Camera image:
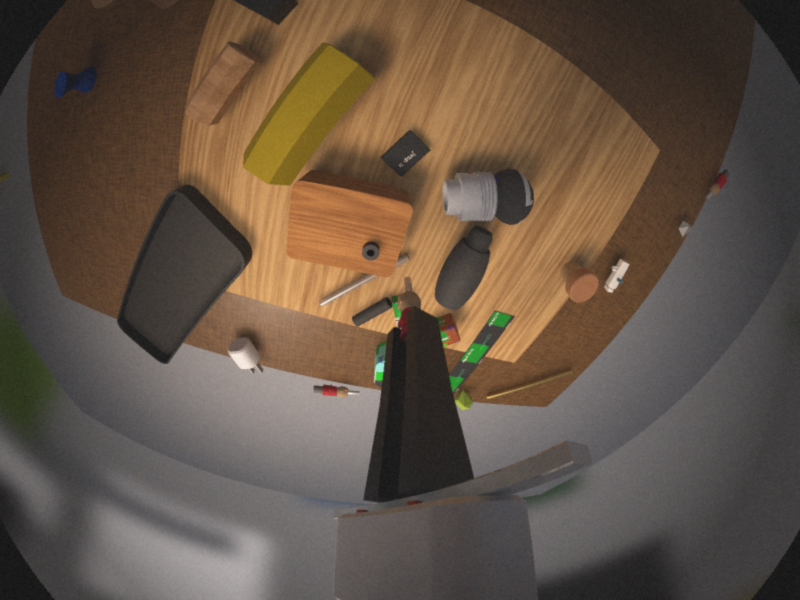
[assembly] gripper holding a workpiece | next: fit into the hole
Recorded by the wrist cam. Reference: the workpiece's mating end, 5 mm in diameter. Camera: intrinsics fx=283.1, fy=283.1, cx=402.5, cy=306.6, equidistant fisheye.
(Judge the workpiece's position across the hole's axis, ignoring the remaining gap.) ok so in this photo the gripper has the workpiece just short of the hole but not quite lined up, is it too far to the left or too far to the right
too far to the right

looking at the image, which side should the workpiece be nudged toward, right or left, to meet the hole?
left

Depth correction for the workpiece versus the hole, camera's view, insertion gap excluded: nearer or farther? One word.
nearer

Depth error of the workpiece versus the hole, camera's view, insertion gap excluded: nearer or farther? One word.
farther

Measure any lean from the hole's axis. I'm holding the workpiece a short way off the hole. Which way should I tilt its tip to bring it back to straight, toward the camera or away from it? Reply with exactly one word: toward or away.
away
